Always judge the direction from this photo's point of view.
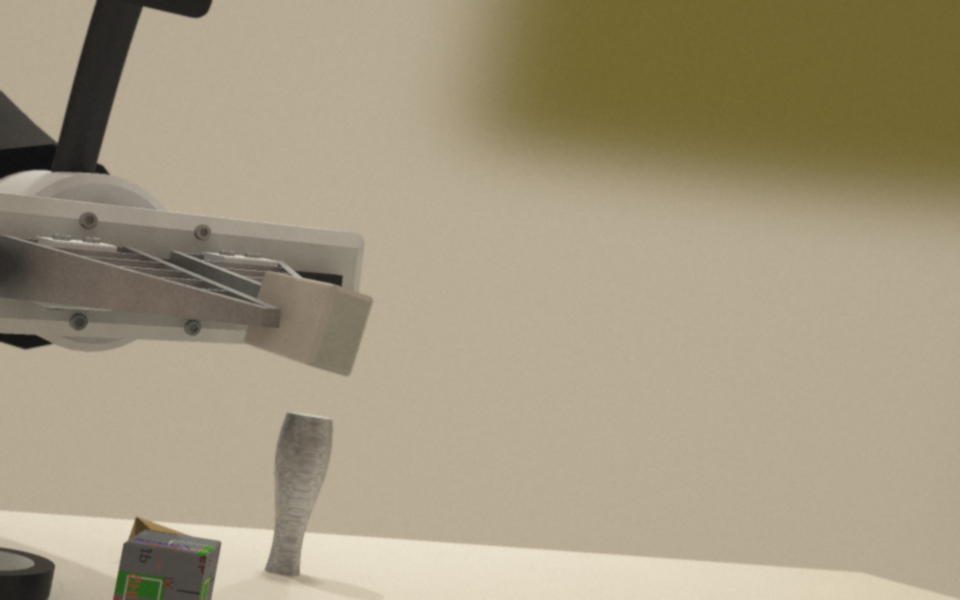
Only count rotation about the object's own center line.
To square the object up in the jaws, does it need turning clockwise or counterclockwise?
counterclockwise
